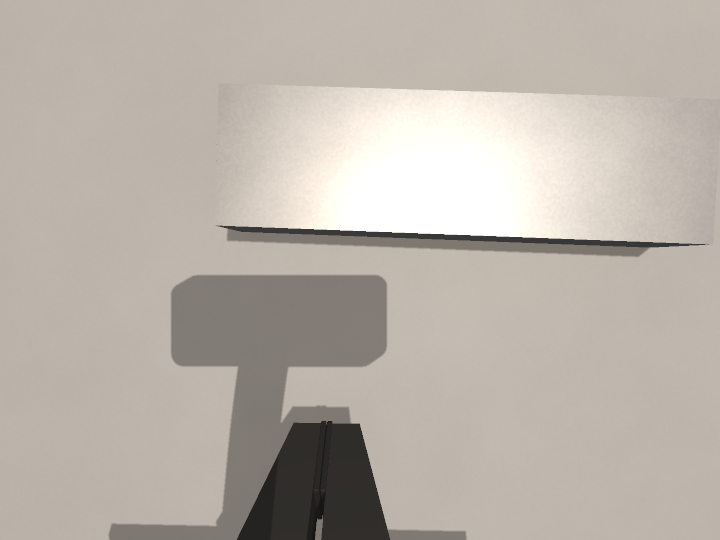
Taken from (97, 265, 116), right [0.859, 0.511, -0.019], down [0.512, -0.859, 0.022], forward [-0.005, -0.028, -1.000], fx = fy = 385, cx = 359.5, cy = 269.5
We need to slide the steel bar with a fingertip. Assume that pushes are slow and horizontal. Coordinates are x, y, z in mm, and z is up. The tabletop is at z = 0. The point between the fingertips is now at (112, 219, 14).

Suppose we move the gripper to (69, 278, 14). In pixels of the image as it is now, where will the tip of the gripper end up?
(301, 163)

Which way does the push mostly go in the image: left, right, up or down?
up

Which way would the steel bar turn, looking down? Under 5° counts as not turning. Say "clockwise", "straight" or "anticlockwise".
clockwise

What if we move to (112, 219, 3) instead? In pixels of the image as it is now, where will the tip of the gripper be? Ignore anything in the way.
(332, 418)
